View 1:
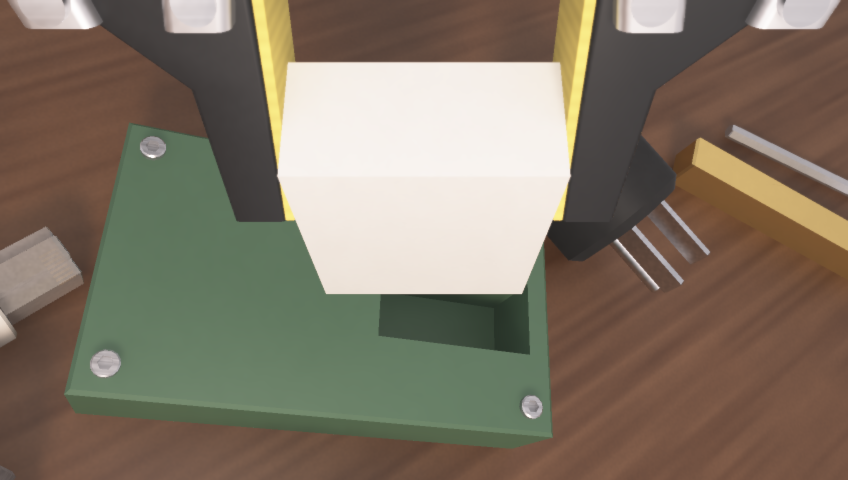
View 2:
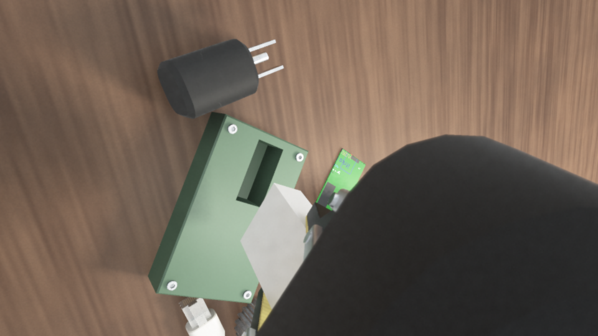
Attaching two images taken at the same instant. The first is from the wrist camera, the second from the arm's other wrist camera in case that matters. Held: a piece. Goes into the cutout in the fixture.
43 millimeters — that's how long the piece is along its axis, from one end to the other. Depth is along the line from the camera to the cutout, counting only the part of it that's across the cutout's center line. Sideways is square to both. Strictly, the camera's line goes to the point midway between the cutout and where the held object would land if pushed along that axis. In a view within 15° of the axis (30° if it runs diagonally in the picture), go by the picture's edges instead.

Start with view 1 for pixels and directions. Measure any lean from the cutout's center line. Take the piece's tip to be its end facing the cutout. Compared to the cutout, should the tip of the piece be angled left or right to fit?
Left.
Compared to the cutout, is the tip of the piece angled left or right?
Right.
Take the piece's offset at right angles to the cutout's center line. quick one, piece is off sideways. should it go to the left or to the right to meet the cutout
to the right
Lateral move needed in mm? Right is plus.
16.0 mm
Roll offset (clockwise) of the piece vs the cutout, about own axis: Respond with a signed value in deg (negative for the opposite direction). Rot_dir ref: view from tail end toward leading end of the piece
-2
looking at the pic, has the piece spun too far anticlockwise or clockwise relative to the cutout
anticlockwise
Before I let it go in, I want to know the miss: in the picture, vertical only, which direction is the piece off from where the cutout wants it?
Up
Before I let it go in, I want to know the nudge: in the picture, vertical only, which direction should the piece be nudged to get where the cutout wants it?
Down
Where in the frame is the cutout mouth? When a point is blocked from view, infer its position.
(457, 308)
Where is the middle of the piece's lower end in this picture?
(423, 250)
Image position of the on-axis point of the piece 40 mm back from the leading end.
(423, 129)
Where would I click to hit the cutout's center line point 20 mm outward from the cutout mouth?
(497, 276)
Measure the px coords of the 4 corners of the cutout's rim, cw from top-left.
(382, 261), (527, 284), (530, 354), (378, 335)
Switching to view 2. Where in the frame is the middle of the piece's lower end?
(270, 215)
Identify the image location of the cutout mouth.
(260, 174)
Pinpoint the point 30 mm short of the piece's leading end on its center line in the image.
(297, 259)
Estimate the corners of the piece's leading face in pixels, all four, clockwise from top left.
(273, 182), (300, 190), (267, 245), (240, 240)
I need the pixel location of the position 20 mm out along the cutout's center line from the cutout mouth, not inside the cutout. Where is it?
(279, 182)
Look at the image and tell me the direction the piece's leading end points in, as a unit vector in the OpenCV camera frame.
[-0.42, -0.49, 0.76]
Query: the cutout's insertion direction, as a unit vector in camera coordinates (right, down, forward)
[-0.55, -0.18, 0.82]
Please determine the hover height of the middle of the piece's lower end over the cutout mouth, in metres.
0.0245 m
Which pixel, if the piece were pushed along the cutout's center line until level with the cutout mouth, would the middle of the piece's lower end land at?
(248, 202)
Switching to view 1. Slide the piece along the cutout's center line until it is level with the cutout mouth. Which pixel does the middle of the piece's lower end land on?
(384, 294)
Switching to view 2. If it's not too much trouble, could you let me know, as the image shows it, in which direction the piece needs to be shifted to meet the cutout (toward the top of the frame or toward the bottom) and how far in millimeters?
Toward the top of the frame, 16.0 mm
